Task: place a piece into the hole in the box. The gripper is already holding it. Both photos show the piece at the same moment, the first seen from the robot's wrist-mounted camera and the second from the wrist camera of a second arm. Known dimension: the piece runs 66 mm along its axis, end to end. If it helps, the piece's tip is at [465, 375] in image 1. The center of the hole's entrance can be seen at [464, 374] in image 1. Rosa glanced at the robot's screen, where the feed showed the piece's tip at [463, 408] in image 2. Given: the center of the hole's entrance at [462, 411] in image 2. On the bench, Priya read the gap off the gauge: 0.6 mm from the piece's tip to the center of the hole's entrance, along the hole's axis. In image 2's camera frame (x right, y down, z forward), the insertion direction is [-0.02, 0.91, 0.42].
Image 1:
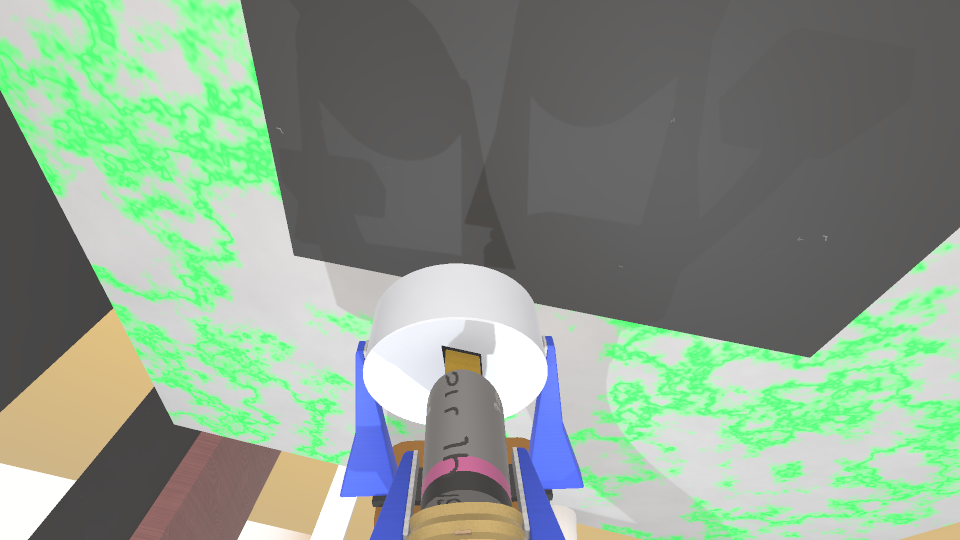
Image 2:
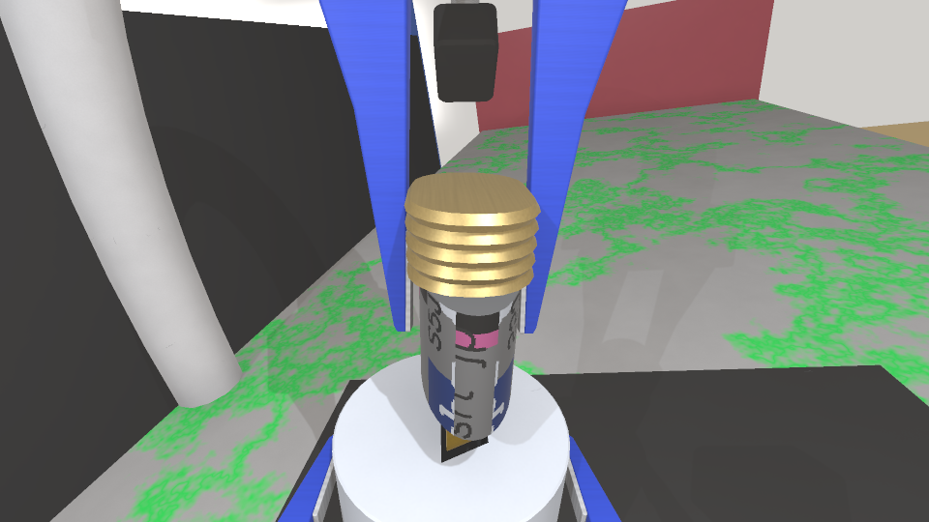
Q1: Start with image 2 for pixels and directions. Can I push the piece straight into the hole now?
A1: No. Move the piece 0.8 mm toward the camera. Then slide it straight in.
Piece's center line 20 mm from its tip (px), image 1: [466, 428]
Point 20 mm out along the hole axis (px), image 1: [465, 428]
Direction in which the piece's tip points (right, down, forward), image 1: [-0.04, -0.65, 0.76]
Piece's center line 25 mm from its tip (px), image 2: [465, 337]
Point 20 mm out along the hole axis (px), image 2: [463, 356]
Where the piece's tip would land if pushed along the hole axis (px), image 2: [463, 409]
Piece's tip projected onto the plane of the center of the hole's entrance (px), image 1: [465, 373]

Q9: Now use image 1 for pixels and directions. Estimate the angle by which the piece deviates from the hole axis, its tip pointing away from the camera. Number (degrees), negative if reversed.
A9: 0
